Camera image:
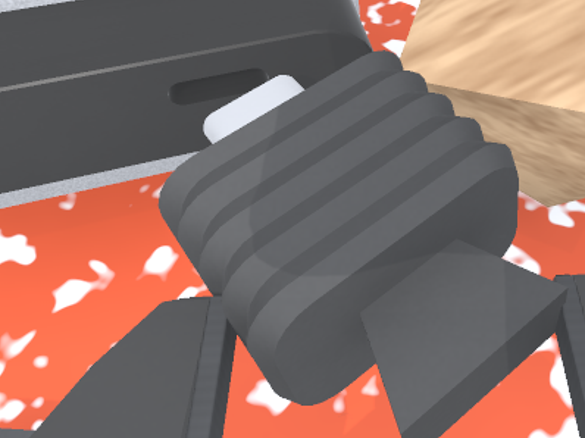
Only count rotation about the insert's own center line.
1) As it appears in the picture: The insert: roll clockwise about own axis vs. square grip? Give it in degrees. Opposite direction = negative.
-6
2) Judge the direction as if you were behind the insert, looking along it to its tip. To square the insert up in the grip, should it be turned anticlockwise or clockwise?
Clockwise
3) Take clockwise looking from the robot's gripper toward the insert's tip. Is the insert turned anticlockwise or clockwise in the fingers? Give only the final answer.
Anticlockwise
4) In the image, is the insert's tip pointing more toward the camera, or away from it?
Away
